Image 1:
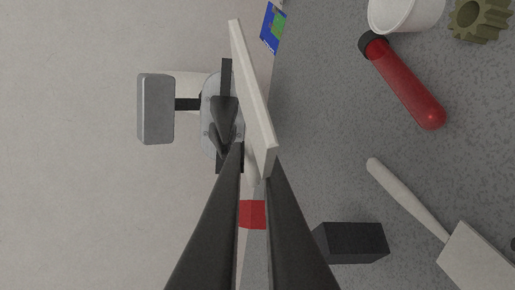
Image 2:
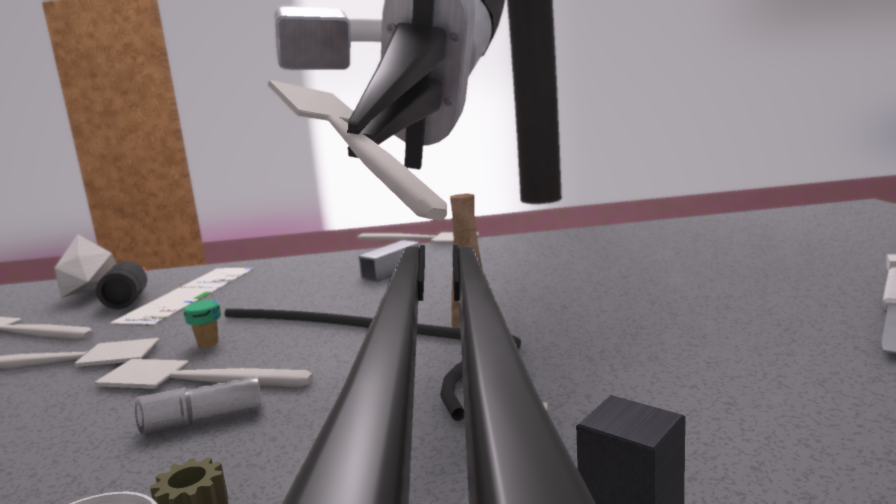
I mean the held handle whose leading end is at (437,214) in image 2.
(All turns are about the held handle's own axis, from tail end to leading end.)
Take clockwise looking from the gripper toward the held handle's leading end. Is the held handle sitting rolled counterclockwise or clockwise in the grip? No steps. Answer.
counterclockwise
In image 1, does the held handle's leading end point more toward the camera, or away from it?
away
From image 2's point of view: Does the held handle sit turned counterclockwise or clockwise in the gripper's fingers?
clockwise
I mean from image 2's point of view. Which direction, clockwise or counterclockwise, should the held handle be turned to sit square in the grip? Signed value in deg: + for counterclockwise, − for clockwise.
16
